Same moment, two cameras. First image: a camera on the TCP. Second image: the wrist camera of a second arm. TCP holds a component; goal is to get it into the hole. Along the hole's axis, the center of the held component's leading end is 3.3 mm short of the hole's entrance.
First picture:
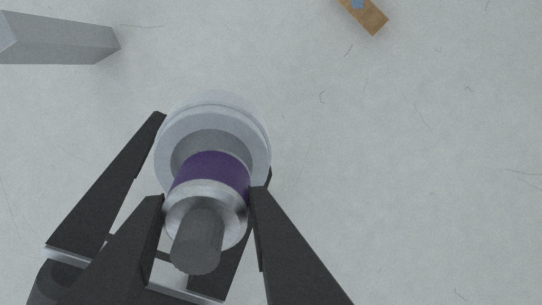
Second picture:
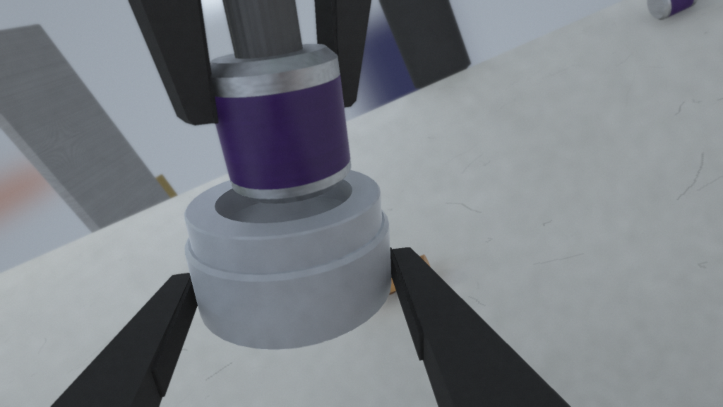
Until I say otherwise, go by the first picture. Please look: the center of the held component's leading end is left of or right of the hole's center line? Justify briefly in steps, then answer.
Leading end at [215, 176], hole at [212, 166]
Gap along the axis ≈ 3.3 mm
Pushed straight in, it lands at [216, 171]
Its miss has a component of 5.1 px right
Scale that way ≈ 2.77 px/mm
Offset = 5.1 / 2.77 = 1.8 mm
Answer: right
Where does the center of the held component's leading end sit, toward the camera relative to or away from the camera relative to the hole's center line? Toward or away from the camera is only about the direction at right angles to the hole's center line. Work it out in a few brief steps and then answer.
The first picture: leading end at [215, 176], hole at [212, 166]
The second picture: leading end at [293, 181], hole at [284, 194]
Let g be the gap along the axis, d the offset away from the first picture's camera, and s the offset to the right in the first picture
s ≈ 1.8 mm
In the first picture it looks 3.3 mm out along the axis: 0.49 g + 0.87 d - 0.01 s = 3.3
In the second picture it looks 2.6 mm out along the axis: 0.94 g - 0.33 d + 0.08 s = 2.6
Solving: g = 3.3 mm, d = 2.0 mm
Answer: away
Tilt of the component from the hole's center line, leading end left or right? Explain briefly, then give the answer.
Leading end at [215, 176]
30 mm back along its center line: [200, 235]
If it were straight, that would be at [208, 231]
The difference has a component of 7.6 px left
At about 3.68 px/mm, that's 7.6 / 3.68 = 2.1 mm
Its back end leans asin(2.1 / 30) = 4° that way, so its leading end points right
Answer: right
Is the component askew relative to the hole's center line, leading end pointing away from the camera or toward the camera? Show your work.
Leading end at [215, 176]
30 mm back along its center line: [200, 235]
If it were straight, that would be at [208, 231]
The difference has a component of 4.3 px away from the camera
At about 2.85 px/mm, that's 4.3 / 2.85 = 1.5 mm
Its back end leans asin(1.5 / 30) = 3° that way, so its leading end points toward the camera
Answer: toward
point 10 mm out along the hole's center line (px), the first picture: [209, 180]
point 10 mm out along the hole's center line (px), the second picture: [278, 150]
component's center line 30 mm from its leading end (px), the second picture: [265, 31]
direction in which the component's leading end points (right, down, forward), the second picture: [0.10, 0.89, 0.44]
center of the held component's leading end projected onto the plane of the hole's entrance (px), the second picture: [295, 195]
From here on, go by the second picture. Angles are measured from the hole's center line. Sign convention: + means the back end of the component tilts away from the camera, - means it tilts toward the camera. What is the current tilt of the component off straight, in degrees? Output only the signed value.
-4
